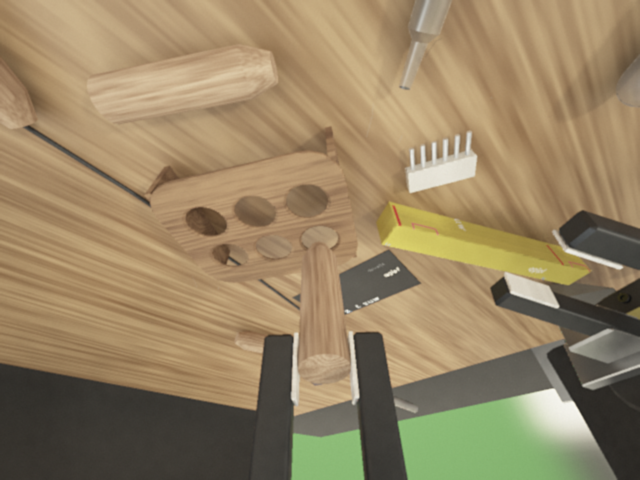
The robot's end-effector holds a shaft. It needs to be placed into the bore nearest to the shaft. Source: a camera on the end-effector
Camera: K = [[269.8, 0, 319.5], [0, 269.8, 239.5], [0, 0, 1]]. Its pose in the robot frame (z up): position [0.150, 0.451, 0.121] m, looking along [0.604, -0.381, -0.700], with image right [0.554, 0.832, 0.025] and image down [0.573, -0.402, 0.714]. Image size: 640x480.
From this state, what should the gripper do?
Tilt the shaft's rear end 11° away from the camera, pivoting on its tip. Move the shaft 1 mm right and 5 mm towards the camera. Then guide it straight in.

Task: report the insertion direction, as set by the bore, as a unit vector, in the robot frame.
[0.00, 0.00, -1.00]

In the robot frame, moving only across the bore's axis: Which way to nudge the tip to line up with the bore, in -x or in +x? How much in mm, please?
-x, 4 mm

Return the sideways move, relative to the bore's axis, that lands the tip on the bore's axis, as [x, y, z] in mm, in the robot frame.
[-4.1, 3.3, 0.0]

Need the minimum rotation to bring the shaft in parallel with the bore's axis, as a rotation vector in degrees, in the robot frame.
[7, 9, 0]
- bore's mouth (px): [319, 240]
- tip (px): [318, 249]
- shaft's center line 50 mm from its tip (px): [322, 330]
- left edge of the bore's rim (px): [301, 241]
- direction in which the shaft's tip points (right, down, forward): [-0.03, -0.56, 0.83]
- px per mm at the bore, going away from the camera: 1.4
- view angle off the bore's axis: 46°
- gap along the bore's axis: 1 mm
